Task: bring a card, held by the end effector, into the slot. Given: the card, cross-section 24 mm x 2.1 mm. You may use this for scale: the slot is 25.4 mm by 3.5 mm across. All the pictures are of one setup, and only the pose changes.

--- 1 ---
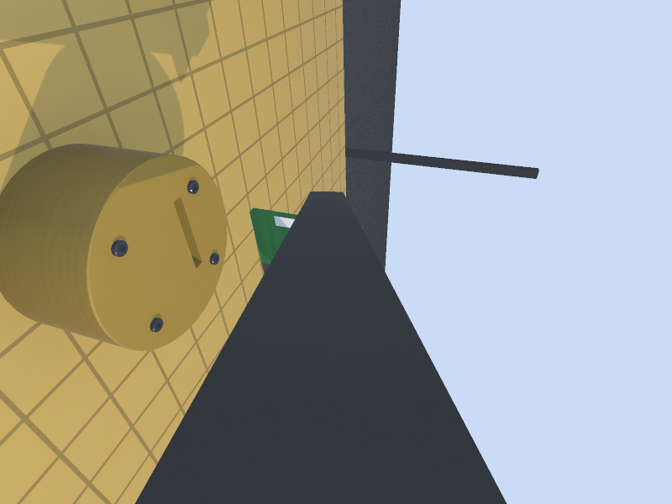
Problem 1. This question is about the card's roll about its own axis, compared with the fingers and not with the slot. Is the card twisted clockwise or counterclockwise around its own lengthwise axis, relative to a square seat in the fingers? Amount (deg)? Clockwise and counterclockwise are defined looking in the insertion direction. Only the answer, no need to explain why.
Counterclockwise, 13°
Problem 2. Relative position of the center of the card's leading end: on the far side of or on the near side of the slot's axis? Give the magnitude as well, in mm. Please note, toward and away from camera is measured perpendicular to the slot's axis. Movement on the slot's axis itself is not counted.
Far side, 1.5 mm
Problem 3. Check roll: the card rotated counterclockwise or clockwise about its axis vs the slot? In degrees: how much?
Counterclockwise, 2°
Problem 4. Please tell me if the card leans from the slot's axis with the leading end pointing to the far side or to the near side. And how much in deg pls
0°
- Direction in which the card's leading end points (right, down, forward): [-0.95, -0.17, 0.27]

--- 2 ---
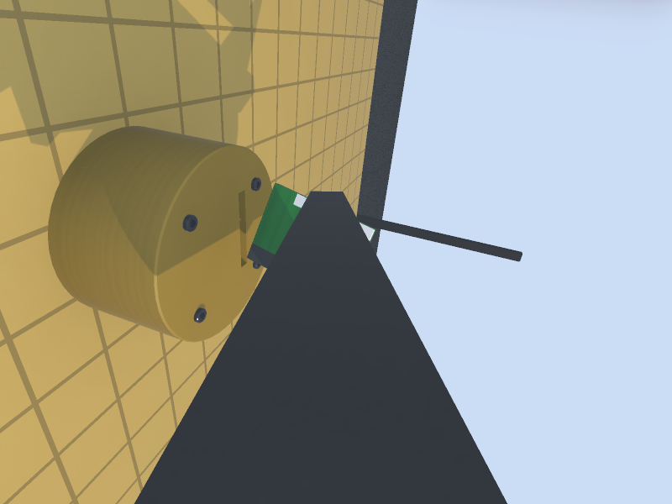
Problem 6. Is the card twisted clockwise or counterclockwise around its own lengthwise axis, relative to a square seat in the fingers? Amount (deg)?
Clockwise, 21°
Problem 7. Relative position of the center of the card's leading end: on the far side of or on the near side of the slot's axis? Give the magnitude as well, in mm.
Near side, 3.2 mm
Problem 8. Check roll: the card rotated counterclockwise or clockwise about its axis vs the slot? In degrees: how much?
Clockwise, 21°
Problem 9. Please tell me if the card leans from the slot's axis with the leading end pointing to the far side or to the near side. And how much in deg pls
Near side, 2°
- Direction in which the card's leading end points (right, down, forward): [-0.87, -0.43, 0.22]

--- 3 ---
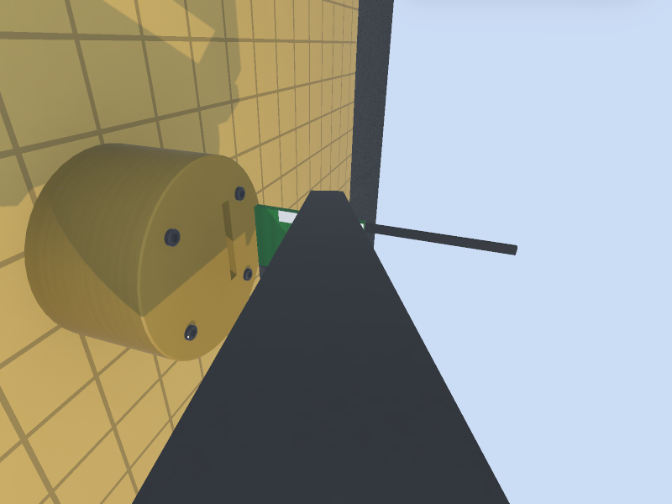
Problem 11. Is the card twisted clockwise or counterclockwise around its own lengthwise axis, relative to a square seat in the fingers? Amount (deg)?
0°
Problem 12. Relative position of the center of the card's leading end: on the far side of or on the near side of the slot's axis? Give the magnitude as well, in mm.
Far side, 2.0 mm
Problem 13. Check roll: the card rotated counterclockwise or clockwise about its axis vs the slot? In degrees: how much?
0°
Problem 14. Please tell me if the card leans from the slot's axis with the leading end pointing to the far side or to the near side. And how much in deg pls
Far side, 1°
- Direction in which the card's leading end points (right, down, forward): [-0.95, -0.17, 0.27]
